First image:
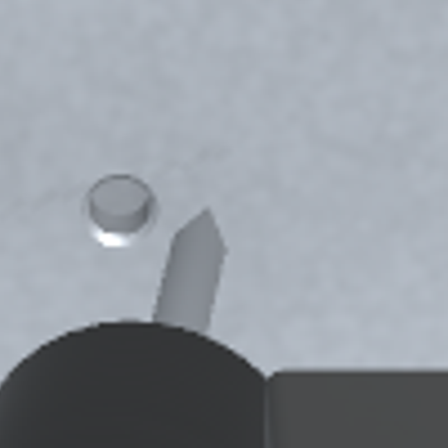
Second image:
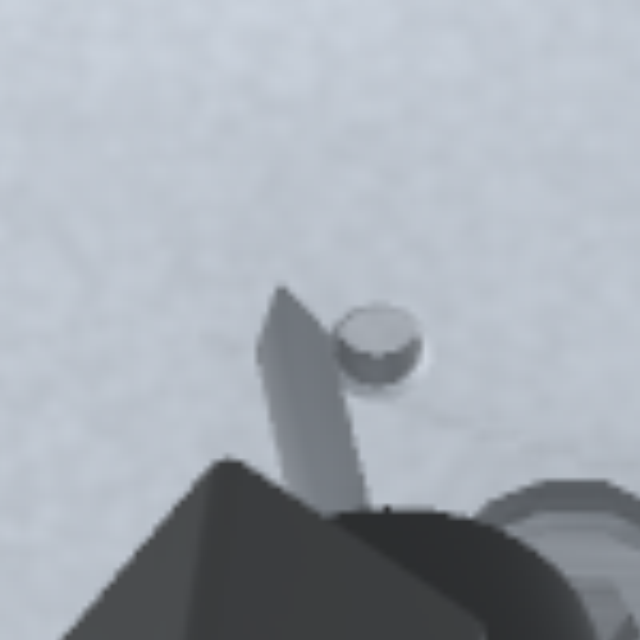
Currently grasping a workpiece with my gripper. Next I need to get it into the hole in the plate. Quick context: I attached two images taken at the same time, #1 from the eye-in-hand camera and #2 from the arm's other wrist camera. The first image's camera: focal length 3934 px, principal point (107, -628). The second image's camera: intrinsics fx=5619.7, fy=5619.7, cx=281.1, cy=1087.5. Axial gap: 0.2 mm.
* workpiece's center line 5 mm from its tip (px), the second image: (303, 393)
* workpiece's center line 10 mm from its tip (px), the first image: (174, 345)
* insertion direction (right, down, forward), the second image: [0.00, -0.58, 0.81]
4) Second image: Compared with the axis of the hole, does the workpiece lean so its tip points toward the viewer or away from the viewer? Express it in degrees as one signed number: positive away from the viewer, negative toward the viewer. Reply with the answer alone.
-4
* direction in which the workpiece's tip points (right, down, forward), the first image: [0.13, -0.24, 0.96]
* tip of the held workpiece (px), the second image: (280, 290)
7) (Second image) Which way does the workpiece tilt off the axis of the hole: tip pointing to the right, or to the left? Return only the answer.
left
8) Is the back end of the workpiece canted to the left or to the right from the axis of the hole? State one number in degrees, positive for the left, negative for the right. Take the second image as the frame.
-7
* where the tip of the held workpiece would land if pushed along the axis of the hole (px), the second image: (280, 287)
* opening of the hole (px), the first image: (120, 210)
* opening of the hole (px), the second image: (378, 352)
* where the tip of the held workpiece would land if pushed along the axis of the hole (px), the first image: (207, 210)
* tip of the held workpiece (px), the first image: (207, 212)
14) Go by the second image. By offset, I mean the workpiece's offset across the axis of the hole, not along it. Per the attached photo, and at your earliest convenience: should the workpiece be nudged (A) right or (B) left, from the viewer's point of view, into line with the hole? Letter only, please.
A
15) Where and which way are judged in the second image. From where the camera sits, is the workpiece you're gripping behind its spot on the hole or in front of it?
In front
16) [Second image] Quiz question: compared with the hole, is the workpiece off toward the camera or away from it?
Toward it
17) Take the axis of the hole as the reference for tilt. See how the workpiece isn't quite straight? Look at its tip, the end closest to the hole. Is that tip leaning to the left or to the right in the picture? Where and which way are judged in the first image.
Right
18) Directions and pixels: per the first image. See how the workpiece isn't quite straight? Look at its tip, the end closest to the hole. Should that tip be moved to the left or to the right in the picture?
Left
